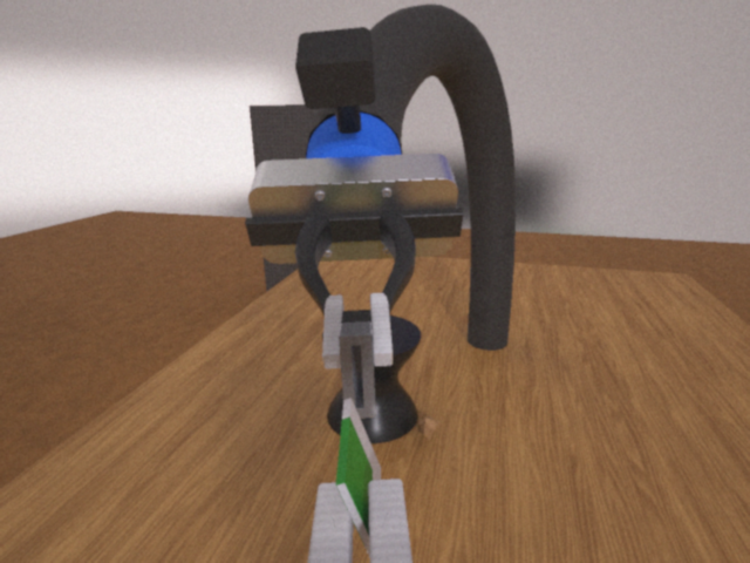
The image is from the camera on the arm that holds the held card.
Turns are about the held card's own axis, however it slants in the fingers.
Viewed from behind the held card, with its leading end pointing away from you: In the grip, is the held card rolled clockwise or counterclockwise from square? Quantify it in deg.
Counterclockwise, 17 degrees
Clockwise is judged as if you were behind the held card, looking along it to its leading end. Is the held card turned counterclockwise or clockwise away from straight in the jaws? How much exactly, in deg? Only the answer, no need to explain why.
Counterclockwise, 17 degrees
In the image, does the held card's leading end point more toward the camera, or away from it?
Away
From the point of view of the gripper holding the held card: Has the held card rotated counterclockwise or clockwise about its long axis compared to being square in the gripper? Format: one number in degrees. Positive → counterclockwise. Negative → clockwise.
+17
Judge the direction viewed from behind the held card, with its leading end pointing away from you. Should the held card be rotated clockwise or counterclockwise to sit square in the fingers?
Clockwise
